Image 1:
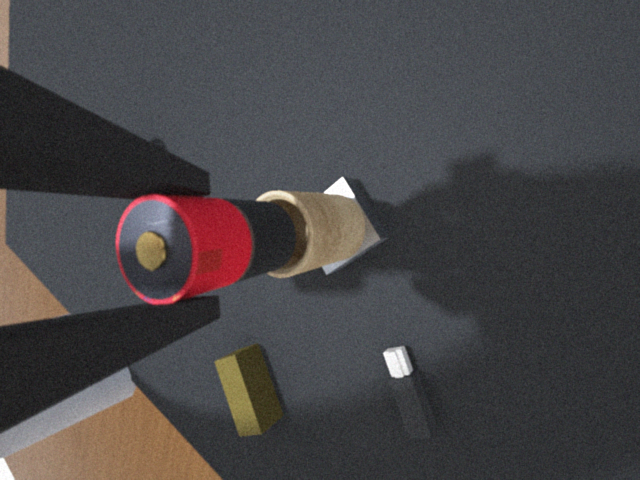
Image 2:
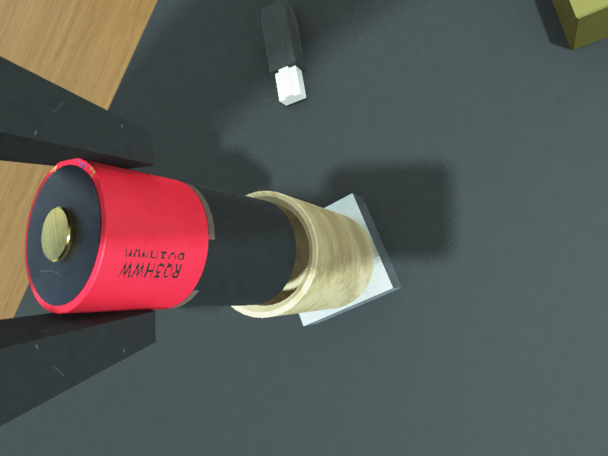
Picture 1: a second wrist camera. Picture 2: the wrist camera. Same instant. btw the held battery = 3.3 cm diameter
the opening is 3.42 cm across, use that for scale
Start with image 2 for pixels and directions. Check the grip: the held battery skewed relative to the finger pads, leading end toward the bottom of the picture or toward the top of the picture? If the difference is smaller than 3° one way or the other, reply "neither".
Down

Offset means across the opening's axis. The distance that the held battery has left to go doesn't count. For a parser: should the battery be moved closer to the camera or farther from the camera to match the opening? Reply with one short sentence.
It should be moved farther from the camera.

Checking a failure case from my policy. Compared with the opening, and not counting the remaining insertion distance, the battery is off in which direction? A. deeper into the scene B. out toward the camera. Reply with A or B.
B

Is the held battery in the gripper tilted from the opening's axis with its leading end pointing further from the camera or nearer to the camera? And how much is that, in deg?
9° nearer
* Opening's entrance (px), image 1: (276, 234)
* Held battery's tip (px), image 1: (264, 236)
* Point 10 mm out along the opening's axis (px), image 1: (262, 236)
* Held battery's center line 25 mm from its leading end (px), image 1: (230, 240)
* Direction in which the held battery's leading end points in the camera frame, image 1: [0.39, -0.08, 0.92]
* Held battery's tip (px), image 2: (254, 251)
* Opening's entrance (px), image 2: (259, 253)
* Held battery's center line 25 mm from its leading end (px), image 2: (193, 246)
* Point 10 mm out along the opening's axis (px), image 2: (242, 251)
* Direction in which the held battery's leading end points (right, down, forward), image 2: [0.58, 0.10, 0.81]
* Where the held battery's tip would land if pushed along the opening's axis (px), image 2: (264, 252)
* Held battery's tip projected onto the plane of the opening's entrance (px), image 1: (273, 235)
